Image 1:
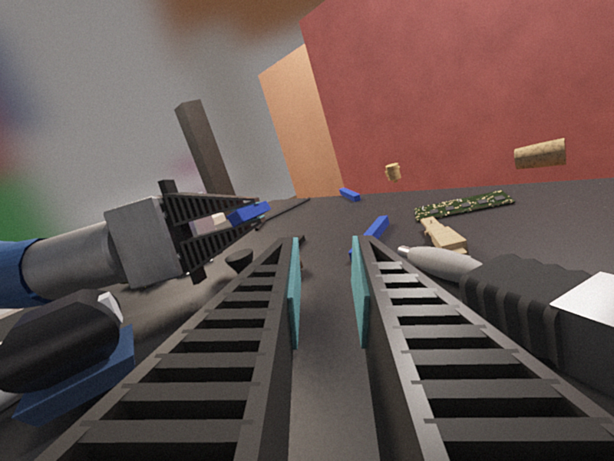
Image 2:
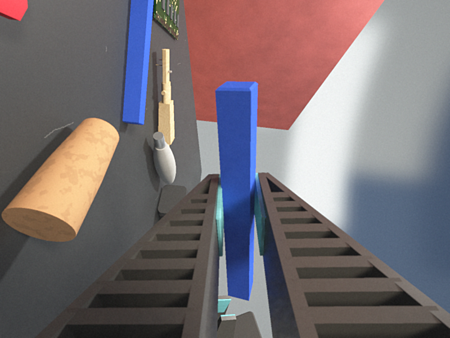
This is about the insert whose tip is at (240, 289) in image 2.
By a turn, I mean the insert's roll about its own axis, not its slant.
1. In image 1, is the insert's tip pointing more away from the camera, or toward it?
toward
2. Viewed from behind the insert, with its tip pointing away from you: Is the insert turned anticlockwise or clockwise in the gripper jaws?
clockwise
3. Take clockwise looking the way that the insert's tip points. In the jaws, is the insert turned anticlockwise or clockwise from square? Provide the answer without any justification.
clockwise
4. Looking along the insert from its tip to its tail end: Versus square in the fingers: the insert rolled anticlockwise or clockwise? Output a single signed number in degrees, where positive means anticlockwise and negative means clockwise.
+15
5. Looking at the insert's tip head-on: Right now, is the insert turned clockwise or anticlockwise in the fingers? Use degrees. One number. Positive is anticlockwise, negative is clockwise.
+15
